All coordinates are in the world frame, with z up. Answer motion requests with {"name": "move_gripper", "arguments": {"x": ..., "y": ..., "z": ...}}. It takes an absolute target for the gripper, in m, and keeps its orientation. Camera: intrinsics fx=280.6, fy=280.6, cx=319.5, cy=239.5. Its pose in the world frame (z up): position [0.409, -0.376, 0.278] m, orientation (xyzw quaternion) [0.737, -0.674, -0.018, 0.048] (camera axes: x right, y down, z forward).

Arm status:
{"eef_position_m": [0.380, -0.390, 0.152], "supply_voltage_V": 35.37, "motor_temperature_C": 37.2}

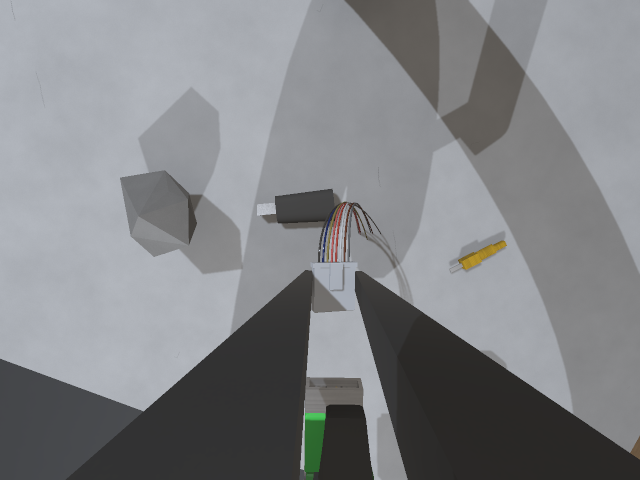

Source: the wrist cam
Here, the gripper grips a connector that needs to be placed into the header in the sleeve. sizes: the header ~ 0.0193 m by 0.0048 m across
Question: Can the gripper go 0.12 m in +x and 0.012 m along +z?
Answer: {"name": "move_gripper", "arguments": {"x": 0.500, "y": -0.390, "z": 0.164}}
